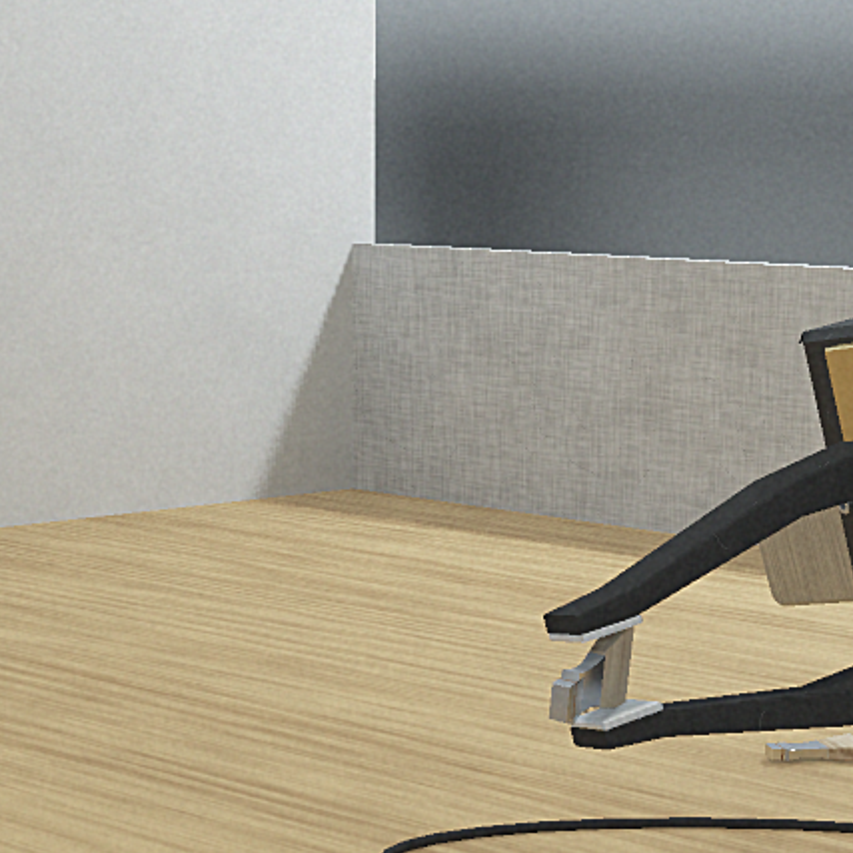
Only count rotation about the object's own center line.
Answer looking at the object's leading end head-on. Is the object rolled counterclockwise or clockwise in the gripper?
Clockwise
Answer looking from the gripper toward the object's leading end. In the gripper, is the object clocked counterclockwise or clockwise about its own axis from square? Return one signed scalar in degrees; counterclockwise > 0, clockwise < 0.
21
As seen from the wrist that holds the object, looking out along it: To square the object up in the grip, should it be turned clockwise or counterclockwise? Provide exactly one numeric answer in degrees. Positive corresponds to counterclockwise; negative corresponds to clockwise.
-21
